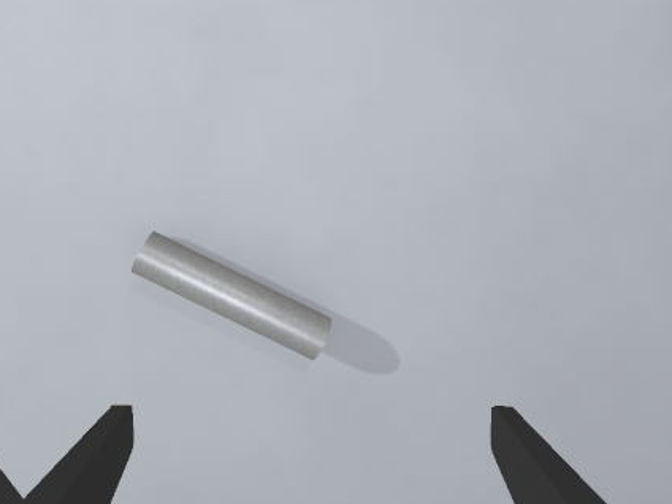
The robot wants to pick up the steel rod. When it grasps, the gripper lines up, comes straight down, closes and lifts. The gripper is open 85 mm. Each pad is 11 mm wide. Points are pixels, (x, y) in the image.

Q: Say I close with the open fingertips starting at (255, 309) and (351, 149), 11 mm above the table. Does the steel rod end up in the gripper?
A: No
